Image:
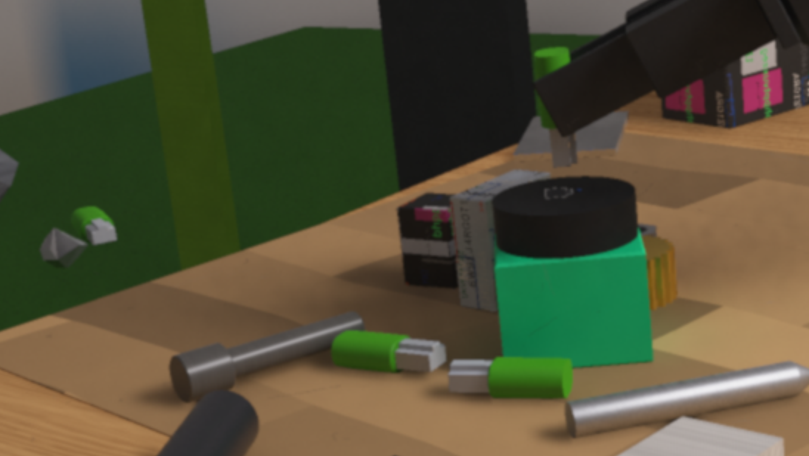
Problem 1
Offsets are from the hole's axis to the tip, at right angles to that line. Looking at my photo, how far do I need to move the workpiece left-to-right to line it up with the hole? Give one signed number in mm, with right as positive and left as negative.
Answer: -3.4 mm
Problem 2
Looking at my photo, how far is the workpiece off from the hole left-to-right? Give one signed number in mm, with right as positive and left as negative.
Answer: +3.4 mm
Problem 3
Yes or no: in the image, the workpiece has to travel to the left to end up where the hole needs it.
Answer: Yes
